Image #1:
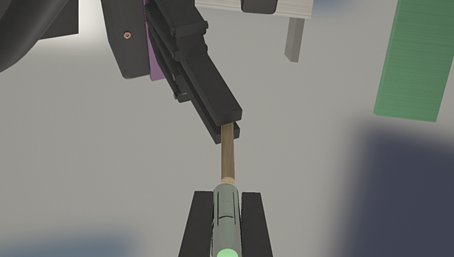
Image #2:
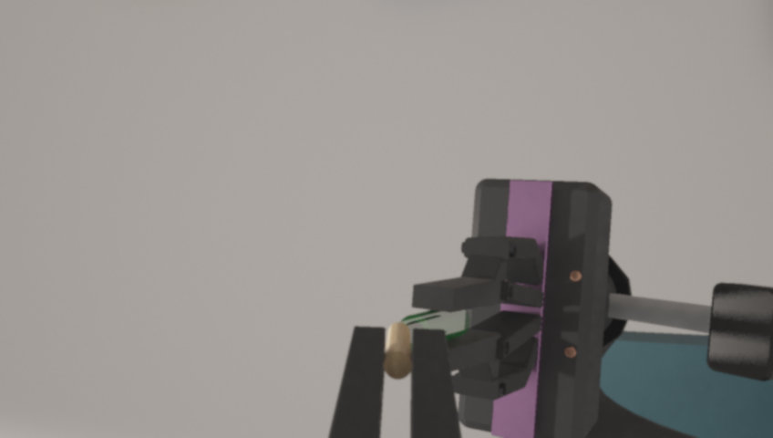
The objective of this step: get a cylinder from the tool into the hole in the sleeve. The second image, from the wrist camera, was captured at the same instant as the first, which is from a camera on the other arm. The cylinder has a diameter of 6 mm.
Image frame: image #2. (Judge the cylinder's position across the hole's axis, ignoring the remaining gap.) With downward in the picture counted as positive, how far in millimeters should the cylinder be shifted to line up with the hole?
+1 mm
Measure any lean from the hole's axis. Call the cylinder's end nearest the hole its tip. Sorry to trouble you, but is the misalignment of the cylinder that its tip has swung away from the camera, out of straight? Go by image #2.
Yes
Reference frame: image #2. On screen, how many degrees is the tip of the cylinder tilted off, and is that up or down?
9°, up
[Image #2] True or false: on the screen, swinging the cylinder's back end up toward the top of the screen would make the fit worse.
False
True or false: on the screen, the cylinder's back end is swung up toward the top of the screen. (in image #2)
False
